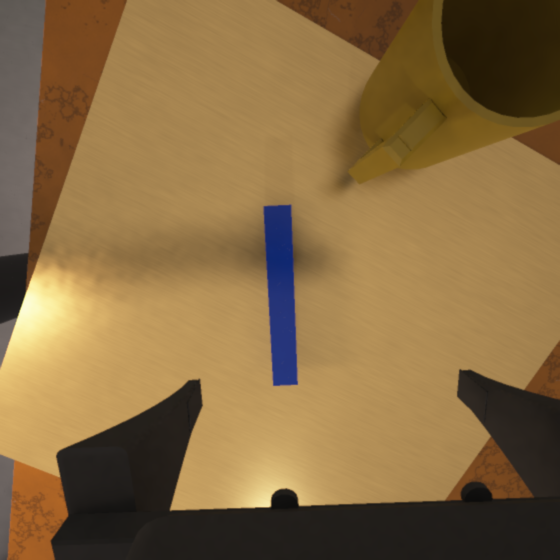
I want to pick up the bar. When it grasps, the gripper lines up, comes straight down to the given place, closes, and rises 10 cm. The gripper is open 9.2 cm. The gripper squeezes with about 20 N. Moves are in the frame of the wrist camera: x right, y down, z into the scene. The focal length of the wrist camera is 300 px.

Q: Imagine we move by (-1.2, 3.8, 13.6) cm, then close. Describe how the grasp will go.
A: It's held firmly, and lifts cleanly.

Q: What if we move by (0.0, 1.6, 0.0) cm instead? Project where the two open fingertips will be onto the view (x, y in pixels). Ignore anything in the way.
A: (201, 435) and (457, 426)

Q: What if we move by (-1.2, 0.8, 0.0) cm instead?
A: (168, 414) and (424, 405)
